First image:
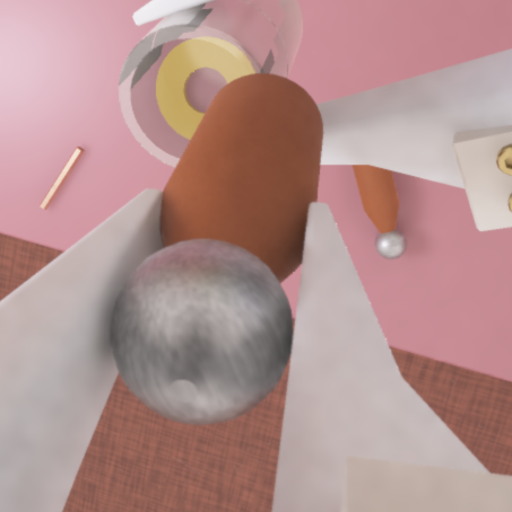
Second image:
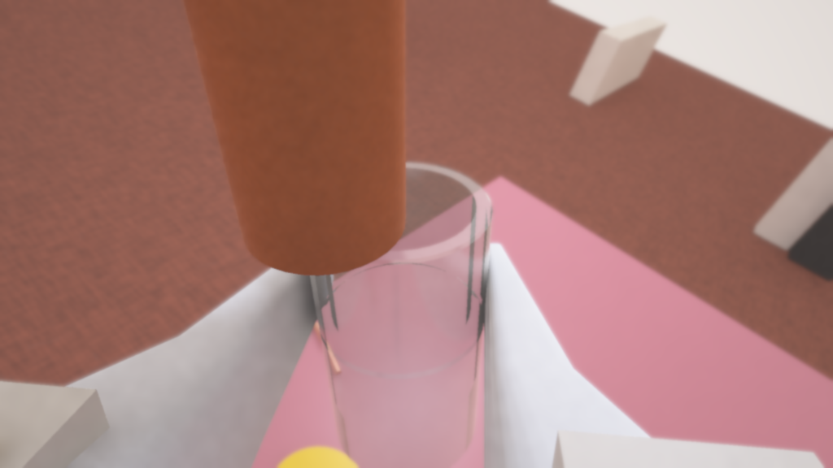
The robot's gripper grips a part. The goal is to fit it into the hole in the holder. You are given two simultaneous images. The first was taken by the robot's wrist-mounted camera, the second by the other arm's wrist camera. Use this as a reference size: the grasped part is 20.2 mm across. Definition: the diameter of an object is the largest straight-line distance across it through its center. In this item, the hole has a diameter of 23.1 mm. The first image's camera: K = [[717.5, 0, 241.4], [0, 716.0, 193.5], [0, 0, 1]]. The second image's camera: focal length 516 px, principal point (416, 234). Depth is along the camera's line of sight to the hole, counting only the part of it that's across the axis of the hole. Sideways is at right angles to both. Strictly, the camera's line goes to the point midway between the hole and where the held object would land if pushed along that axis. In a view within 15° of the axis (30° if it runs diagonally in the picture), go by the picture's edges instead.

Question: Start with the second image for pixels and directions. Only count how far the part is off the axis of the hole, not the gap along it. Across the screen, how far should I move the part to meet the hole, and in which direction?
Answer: 10 mm to the right
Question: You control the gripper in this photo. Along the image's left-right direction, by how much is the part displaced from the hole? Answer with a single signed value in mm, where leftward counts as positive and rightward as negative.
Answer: +10 mm
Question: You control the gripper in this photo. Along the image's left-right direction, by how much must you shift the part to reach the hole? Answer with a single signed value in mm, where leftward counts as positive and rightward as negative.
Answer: -10 mm
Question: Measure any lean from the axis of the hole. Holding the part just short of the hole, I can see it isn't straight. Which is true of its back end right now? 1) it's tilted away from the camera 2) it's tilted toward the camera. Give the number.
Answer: 2
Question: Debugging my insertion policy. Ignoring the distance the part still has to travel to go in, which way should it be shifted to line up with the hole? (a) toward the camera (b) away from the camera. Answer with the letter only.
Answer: b
